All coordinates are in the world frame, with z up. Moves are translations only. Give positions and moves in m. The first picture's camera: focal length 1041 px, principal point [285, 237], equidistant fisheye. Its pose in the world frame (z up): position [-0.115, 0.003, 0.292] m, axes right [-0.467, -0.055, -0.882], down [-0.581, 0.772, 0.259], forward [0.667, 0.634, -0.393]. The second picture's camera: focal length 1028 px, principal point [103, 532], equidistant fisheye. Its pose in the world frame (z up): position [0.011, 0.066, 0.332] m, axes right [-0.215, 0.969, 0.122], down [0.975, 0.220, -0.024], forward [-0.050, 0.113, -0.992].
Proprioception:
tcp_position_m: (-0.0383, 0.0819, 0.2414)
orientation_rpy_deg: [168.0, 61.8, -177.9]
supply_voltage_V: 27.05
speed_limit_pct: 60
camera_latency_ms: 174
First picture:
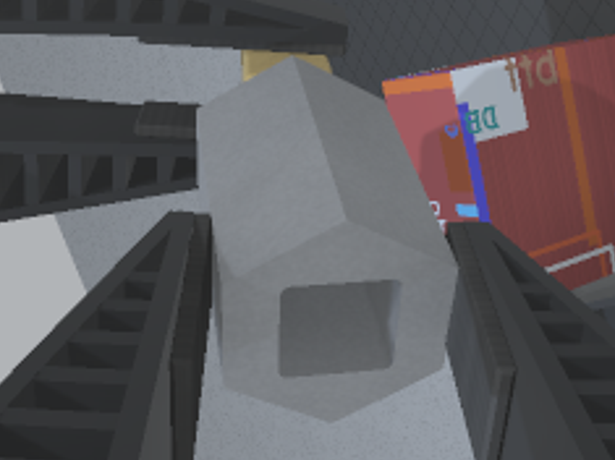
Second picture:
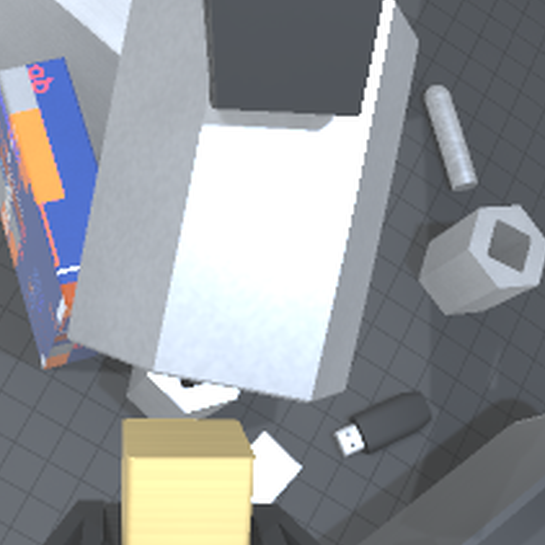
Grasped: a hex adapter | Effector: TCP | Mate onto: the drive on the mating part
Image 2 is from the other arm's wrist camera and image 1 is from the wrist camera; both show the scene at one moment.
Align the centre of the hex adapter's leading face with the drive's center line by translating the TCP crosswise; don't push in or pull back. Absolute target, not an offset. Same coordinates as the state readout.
(-0.0379, 0.0799, 0.2410)
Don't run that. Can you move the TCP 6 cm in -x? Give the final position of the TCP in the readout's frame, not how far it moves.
(-0.0983, 0.0819, 0.2414)
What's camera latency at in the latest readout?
174 ms
